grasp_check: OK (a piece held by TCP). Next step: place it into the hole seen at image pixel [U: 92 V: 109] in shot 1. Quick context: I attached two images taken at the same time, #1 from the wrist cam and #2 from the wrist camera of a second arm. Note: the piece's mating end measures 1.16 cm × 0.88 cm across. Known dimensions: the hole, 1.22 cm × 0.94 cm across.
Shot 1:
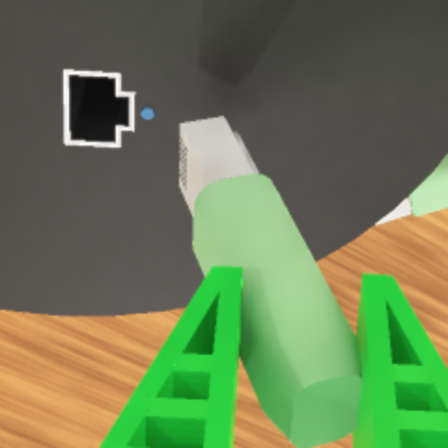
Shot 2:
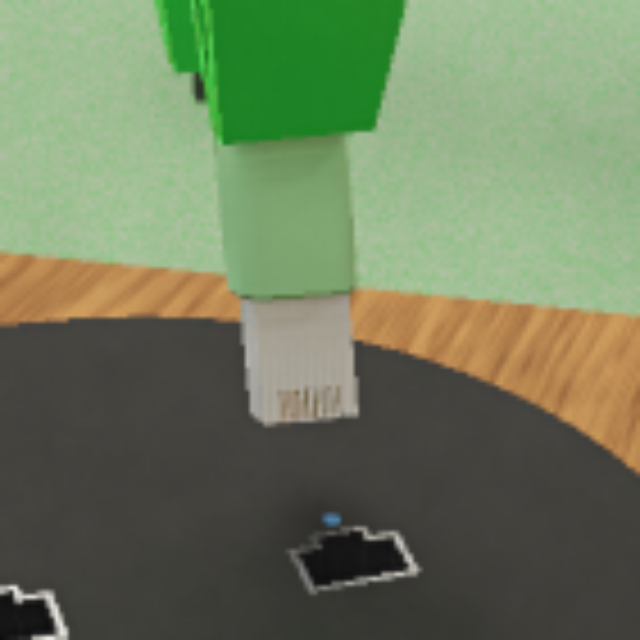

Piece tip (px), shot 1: (200, 150)
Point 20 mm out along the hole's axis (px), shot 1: (70, 187)
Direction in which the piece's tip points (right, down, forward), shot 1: [-0.35, -0.51, 0.79]
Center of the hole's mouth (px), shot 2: (354, 561)
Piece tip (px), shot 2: (304, 416)
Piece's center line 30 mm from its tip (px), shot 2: (281, 161)
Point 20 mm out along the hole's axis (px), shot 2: (352, 421)
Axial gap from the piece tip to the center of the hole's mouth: 10 mm
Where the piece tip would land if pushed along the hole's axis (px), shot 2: (306, 481)
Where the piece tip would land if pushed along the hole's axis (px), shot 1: (205, 114)
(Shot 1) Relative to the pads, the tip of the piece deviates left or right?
Left
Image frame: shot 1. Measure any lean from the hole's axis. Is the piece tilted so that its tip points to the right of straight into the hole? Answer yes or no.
no
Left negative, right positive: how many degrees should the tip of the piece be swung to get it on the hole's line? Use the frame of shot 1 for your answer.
21.6°
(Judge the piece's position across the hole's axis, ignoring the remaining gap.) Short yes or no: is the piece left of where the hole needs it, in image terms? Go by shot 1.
No
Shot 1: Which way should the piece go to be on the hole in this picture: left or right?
left
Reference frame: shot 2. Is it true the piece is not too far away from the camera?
No
